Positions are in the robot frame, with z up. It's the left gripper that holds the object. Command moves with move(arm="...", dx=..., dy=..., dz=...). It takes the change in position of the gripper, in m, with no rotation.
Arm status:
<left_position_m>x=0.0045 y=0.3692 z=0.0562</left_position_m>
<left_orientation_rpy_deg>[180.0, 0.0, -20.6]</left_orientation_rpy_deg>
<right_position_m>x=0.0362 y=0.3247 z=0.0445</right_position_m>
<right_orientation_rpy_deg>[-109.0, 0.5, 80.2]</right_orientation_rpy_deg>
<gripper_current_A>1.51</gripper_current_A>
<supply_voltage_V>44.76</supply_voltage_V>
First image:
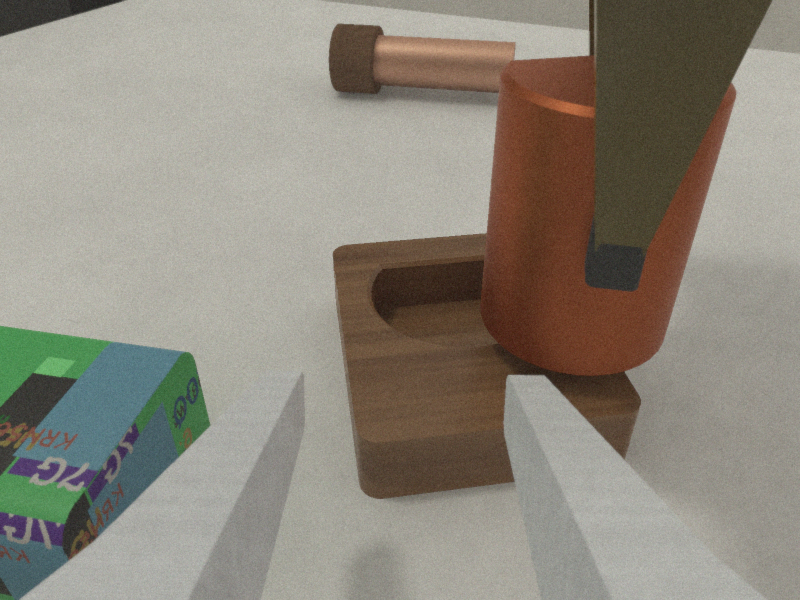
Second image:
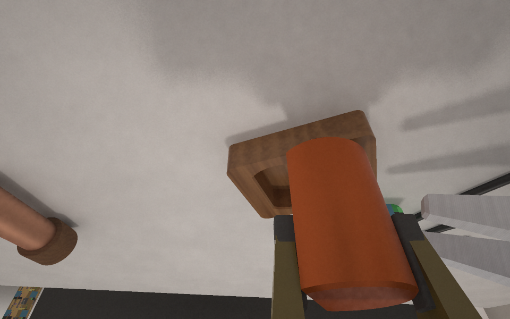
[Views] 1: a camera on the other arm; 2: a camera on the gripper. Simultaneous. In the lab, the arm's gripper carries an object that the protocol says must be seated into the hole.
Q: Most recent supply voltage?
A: 44.76 V
